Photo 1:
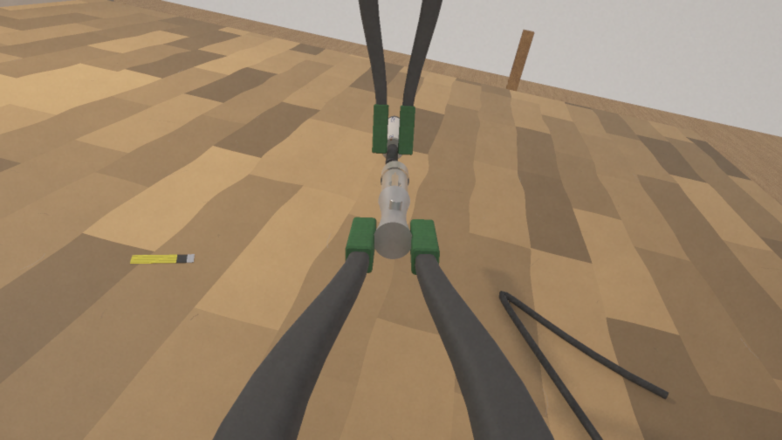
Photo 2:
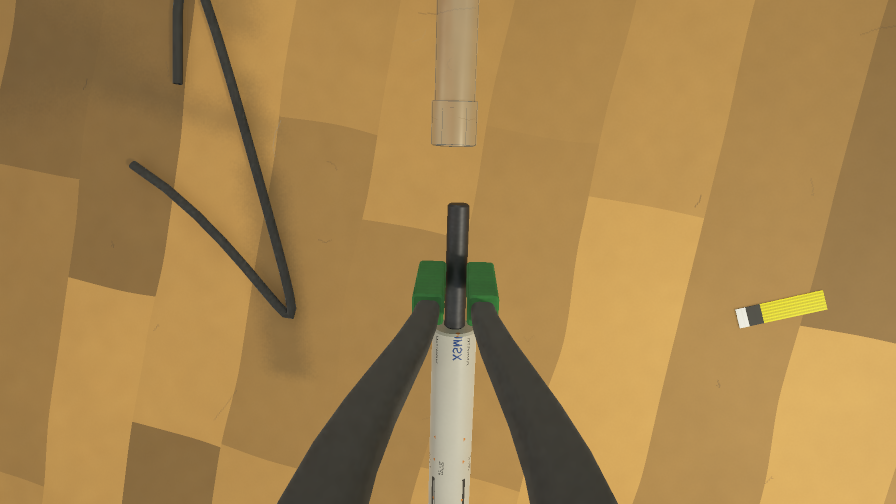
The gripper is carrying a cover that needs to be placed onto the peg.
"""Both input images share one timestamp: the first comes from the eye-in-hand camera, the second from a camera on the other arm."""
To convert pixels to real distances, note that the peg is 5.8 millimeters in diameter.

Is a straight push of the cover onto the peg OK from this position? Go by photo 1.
Not yet. Move the cover 1.8 mm left and 0.5 mm toward the top of the picture. Then guide it straight on.
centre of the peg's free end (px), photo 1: (391, 164)
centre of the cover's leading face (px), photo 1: (395, 174)
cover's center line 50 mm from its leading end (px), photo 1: (393, 213)
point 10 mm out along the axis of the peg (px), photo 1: (391, 170)
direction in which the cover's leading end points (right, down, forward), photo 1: [0.02, -0.34, 0.94]
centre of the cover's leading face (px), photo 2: (453, 145)
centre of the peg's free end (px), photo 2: (458, 203)
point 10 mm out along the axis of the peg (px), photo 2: (460, 165)
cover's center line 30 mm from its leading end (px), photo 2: (457, 19)
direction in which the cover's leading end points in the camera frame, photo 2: [-0.03, 0.97, 0.25]
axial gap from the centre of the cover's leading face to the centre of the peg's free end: 14.9 mm
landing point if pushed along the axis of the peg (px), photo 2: (451, 203)
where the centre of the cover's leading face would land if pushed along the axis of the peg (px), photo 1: (395, 165)
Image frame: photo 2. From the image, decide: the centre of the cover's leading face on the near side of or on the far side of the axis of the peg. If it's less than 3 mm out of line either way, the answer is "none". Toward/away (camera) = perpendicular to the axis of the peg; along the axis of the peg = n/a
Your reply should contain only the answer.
none
